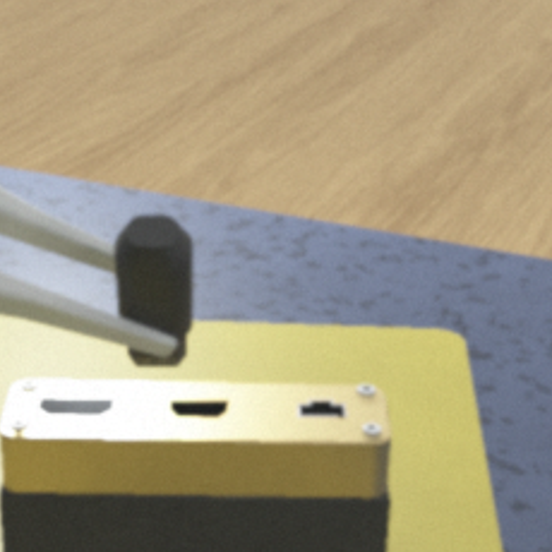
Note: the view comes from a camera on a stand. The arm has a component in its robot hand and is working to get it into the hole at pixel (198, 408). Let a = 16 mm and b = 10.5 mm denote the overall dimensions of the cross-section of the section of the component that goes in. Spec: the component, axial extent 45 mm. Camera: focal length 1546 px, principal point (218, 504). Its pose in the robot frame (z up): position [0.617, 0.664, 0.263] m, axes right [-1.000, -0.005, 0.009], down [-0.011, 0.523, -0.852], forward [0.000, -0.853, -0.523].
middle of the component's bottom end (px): (157, 352)
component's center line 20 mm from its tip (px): (155, 301)
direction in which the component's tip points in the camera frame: [-0.01, 0.57, 0.82]
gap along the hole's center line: 19.8 mm
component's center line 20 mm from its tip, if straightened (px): (156, 283)
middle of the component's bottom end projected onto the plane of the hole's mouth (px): (158, 417)
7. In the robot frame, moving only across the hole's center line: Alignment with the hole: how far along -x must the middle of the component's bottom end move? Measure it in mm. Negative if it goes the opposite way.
+11.0
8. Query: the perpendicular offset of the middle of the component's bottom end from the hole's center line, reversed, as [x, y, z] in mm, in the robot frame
[-11.0, -5.4, 0.0]
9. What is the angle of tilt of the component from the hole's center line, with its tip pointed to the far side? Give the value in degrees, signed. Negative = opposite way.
+23
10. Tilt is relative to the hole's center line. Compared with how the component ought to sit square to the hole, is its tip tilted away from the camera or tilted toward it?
Away from the camera
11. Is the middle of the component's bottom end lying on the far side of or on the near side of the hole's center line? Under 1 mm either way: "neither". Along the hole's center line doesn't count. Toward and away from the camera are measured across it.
near side
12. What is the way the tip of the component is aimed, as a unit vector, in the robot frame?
[0.00, -0.40, -0.92]
